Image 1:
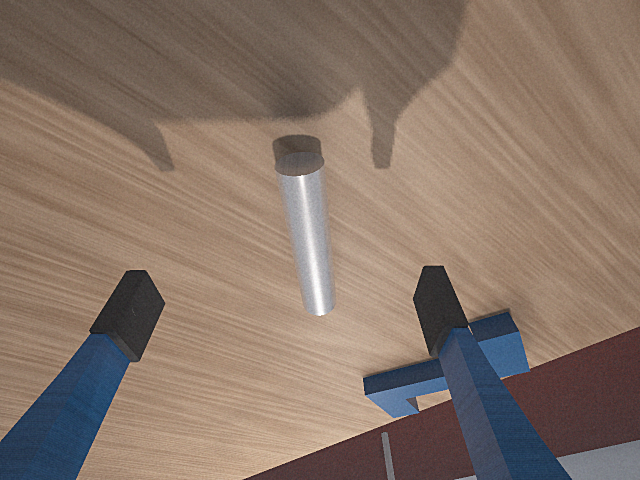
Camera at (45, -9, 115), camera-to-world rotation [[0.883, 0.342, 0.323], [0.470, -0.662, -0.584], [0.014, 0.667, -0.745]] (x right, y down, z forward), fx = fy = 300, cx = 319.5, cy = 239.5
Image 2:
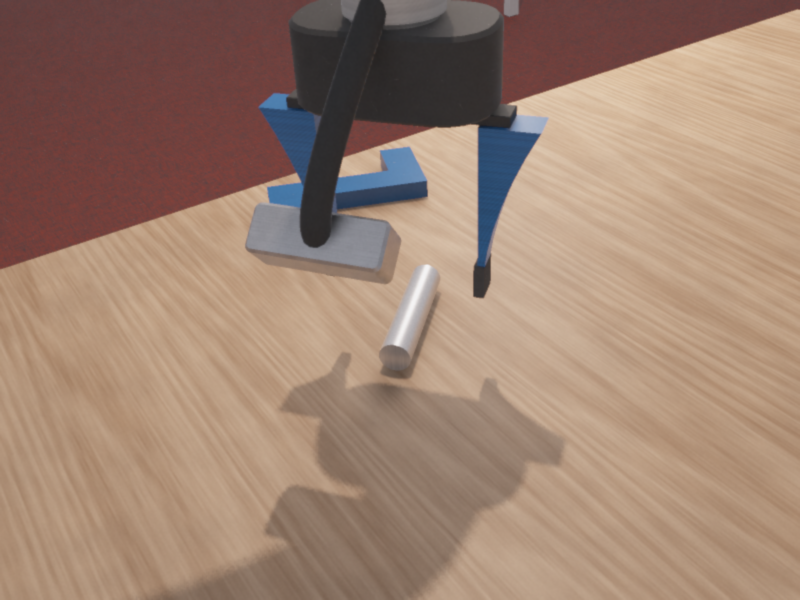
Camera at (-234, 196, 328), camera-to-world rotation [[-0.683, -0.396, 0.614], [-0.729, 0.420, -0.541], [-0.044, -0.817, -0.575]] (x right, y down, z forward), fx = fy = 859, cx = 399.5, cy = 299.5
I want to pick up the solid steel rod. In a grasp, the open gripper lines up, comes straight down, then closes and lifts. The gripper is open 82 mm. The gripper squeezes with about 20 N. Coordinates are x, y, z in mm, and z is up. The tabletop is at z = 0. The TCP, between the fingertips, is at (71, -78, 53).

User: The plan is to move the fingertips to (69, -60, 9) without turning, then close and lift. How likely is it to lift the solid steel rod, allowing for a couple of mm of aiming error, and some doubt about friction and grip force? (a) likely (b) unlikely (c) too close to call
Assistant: a

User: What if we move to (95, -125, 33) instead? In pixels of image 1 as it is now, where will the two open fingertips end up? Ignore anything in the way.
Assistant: (212, 324) and (382, 321)

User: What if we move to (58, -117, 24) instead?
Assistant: (138, 277) and (321, 274)

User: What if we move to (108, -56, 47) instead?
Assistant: (295, 267) and (545, 263)

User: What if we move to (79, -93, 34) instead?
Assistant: (192, 276) and (396, 272)

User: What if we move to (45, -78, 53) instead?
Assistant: (63, 261) and (348, 256)

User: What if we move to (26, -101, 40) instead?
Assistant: (21, 256) and (261, 252)
